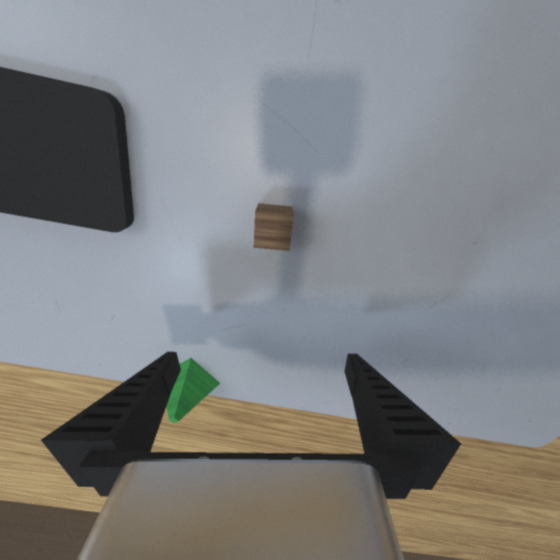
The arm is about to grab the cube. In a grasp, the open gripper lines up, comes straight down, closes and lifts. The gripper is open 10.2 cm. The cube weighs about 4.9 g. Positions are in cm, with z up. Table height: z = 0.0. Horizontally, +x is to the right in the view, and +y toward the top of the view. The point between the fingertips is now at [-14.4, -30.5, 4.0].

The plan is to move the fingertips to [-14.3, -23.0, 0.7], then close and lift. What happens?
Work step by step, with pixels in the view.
Open fingertips: [176, 224] and [351, 226]
Their height above the table: 0.7 cm
Way in: clear.
The fingers overlap it by 1.3 cm from their tips.
Width at the pads: 2.0 cm
Once gripped, the pads press on it head-on.
Weight: about 4.9 g
Center of mass: [273, 226], 0.0 cm horizontally from the middle of where it's gripped
The pads can hold that.
Answer: It's held firmly, and lifts cleanly.

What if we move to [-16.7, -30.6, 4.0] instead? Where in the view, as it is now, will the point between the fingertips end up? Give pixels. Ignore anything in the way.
[224, 362]

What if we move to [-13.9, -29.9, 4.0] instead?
[270, 354]
